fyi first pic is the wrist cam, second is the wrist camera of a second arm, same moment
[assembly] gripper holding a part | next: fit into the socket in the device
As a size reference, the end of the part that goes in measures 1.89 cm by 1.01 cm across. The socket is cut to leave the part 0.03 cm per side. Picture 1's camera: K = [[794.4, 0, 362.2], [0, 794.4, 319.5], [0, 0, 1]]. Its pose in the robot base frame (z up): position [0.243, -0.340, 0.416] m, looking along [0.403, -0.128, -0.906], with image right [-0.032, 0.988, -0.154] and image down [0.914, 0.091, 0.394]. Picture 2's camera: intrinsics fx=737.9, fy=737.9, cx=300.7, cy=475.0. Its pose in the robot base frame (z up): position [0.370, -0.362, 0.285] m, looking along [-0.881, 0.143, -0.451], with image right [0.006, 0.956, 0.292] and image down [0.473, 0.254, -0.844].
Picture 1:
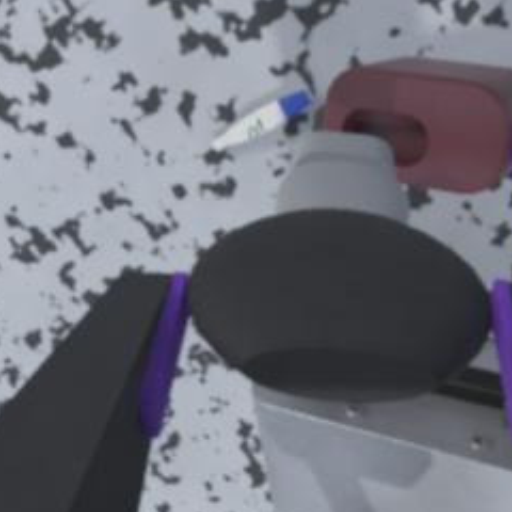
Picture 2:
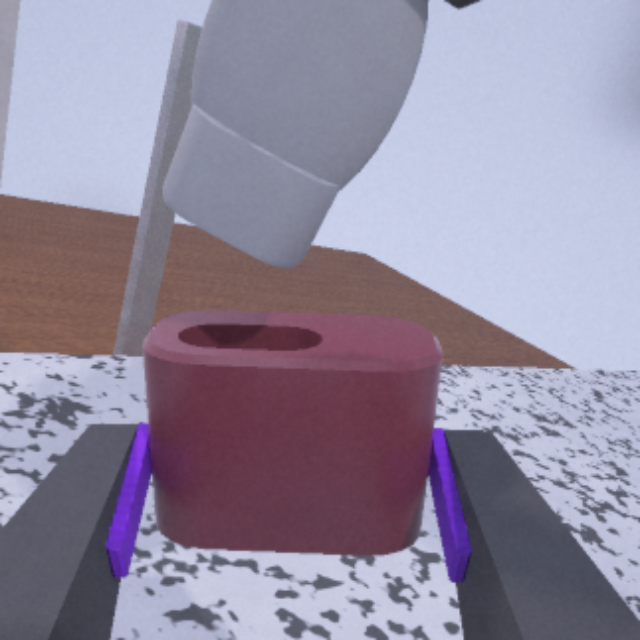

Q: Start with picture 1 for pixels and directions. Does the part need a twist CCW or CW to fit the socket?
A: It needs a 4° twist CCW.
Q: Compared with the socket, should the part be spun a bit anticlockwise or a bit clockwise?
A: anticlockwise
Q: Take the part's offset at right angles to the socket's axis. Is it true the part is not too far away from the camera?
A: No
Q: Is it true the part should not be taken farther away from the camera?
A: Yes
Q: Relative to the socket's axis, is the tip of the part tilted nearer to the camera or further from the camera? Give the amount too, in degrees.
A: 18 degrees further
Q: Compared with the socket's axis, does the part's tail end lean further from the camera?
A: no
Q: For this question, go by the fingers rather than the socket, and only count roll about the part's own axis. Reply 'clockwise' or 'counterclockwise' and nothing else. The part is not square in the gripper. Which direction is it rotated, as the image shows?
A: clockwise
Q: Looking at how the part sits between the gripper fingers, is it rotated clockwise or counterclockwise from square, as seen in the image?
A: Clockwise
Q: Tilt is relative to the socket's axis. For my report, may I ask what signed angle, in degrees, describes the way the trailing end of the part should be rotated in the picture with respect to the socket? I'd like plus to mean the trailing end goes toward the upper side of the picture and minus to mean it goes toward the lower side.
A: +19°
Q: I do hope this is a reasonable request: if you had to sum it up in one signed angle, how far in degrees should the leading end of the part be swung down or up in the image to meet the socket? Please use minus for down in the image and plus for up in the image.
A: -19°
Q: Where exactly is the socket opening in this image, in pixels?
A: (383, 137)
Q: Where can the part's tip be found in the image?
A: (344, 157)
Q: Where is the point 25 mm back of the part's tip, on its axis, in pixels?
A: (343, 214)
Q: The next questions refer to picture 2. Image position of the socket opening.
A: (250, 336)
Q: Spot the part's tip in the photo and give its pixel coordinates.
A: (232, 228)
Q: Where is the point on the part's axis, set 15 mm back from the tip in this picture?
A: (284, 109)
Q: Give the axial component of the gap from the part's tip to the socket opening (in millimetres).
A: 14
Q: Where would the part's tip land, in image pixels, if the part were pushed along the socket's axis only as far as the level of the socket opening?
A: (233, 340)
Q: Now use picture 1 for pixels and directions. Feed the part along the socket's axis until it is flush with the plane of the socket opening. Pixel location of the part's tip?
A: (374, 144)
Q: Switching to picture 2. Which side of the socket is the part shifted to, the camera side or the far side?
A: The camera side, 2 mm.
